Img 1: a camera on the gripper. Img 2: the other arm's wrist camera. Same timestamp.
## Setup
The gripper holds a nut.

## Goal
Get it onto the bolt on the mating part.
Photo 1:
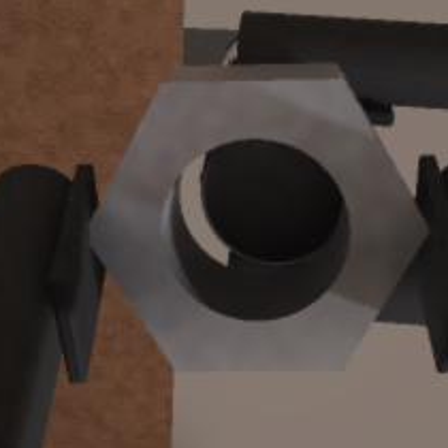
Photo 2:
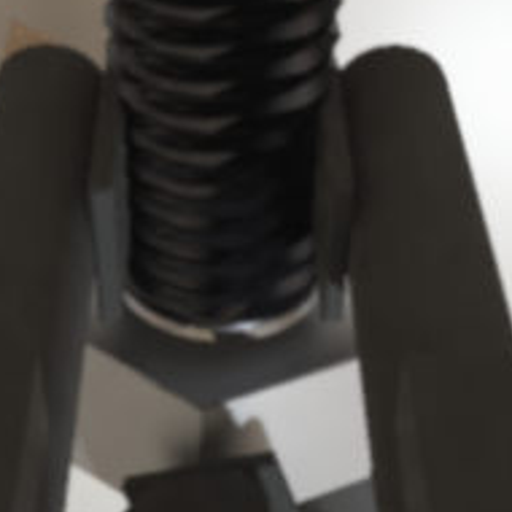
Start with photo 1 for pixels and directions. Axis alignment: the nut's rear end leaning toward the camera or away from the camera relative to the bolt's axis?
toward

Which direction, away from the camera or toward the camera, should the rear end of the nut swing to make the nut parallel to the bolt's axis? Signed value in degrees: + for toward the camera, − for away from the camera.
-2

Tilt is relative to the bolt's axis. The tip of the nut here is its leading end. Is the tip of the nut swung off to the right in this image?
Yes.

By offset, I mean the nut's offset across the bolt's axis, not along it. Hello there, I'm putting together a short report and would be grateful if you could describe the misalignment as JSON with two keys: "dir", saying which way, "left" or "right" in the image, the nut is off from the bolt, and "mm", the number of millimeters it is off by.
{"dir": "left", "mm": 2.4}

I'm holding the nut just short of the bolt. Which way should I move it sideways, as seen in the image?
Right.

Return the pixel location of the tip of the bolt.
[277, 194]

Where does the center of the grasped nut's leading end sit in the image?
[261, 195]

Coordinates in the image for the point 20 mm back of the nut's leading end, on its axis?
[255, 231]

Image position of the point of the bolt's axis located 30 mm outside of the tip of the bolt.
[282, 260]

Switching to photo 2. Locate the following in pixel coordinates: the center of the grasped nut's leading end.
[219, 267]

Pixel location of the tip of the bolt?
[220, 268]

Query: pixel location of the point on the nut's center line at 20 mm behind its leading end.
[212, 390]

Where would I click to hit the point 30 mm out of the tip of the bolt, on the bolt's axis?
[219, 457]

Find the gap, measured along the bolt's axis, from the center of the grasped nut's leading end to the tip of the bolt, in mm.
1.8 mm

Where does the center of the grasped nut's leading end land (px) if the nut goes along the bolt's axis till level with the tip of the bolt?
[219, 255]

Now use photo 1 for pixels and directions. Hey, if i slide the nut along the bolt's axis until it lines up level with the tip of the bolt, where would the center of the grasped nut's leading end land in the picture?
[261, 192]
